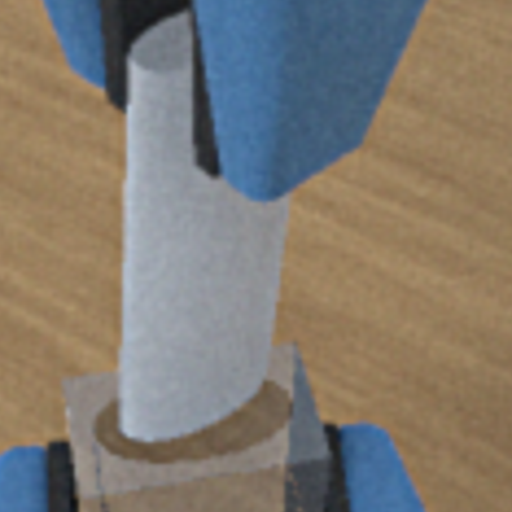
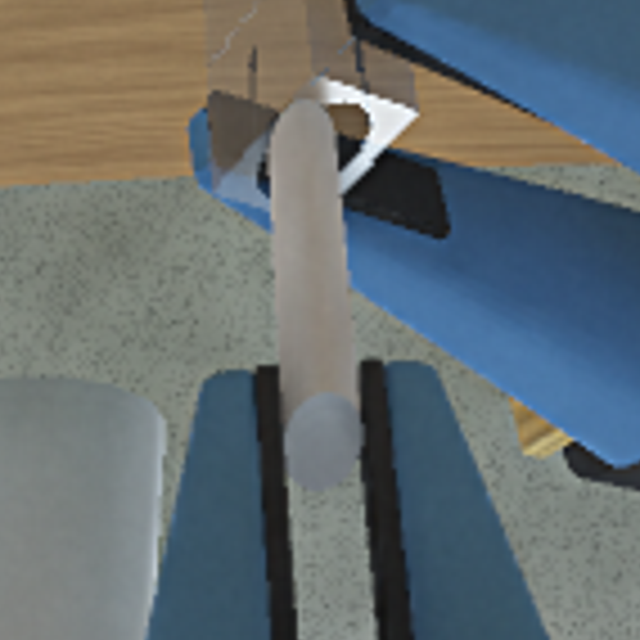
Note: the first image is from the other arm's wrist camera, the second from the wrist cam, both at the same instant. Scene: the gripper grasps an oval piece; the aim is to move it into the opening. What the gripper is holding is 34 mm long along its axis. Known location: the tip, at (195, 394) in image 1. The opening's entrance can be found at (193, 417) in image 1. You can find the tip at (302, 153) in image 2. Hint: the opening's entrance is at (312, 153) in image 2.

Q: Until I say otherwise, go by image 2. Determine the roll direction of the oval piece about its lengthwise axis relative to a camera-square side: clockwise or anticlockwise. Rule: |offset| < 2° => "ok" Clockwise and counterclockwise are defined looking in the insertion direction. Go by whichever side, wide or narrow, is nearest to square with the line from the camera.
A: clockwise
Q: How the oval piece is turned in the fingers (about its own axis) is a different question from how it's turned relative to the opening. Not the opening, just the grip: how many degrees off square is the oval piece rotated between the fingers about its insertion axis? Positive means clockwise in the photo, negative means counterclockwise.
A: 3.4°
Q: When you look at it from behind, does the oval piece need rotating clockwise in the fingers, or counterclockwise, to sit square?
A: counterclockwise
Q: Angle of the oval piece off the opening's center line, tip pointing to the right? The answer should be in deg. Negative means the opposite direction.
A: 0.8
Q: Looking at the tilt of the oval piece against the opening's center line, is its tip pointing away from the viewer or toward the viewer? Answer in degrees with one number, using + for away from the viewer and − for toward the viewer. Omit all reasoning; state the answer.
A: 6.3
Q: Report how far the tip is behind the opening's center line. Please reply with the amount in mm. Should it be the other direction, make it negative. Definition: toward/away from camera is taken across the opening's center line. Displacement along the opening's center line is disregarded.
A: -1.2
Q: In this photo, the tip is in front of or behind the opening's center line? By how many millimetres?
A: 1.2 mm in front
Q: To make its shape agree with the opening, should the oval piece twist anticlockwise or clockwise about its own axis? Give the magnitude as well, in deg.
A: 27.5° clockwise
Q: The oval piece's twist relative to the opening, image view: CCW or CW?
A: CCW
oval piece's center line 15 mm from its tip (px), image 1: (207, 253)
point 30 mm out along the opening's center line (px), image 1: (188, 134)
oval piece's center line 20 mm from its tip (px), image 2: (313, 311)
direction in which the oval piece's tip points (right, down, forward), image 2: [-0.04, -0.82, 0.57]
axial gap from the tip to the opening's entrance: 0.9 mm
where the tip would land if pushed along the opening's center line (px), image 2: (301, 146)
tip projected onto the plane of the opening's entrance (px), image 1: (195, 401)
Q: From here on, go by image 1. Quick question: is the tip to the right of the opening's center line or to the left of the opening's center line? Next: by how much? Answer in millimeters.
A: 0.2 mm right
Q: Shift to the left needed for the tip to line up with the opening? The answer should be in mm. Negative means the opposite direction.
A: 0.2
